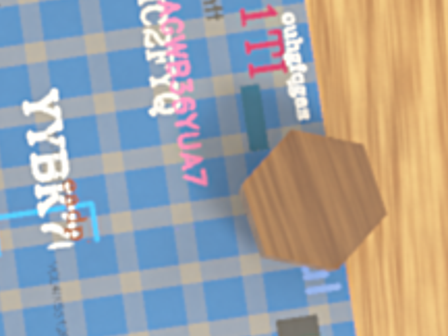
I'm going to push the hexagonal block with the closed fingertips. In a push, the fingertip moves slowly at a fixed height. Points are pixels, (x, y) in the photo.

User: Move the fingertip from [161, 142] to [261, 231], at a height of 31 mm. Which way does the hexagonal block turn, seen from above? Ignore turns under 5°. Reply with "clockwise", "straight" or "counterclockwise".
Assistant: counterclockwise
